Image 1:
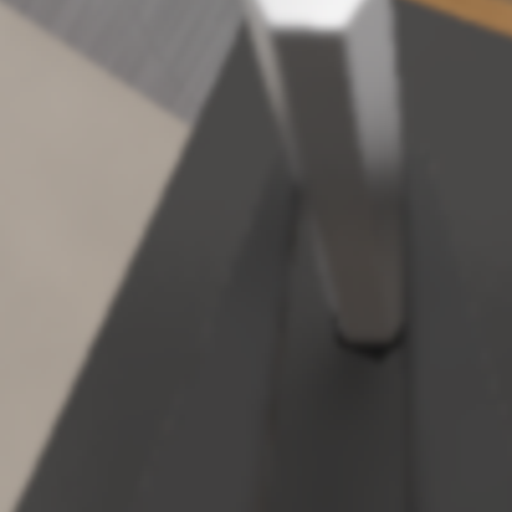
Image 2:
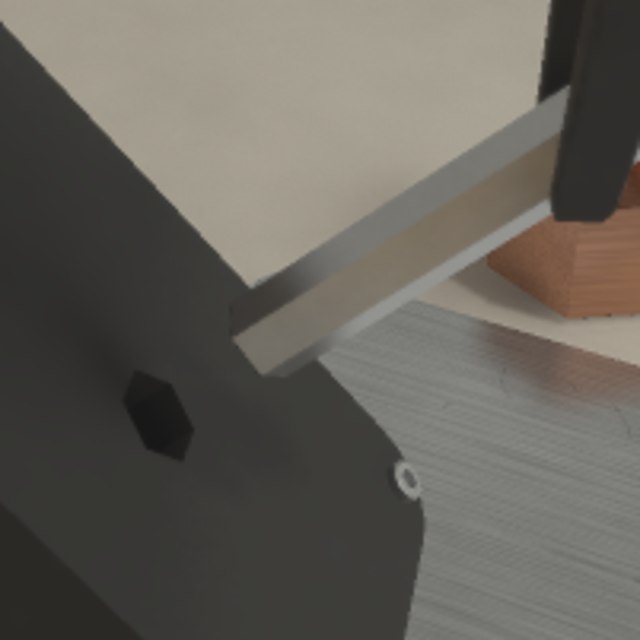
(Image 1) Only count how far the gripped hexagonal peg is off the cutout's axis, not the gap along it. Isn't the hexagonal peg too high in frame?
No
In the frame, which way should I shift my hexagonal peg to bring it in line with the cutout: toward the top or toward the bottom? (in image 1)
top
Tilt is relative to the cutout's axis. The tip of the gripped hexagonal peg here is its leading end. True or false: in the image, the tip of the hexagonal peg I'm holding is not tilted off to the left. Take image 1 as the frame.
True
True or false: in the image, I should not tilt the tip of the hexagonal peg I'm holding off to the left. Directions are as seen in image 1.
False
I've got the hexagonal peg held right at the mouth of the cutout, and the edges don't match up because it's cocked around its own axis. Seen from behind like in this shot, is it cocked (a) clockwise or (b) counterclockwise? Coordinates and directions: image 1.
b
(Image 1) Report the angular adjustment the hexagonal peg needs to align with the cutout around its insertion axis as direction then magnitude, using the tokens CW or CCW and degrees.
CW 19
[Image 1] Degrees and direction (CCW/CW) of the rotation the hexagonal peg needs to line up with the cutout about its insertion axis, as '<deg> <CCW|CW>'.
19 CW
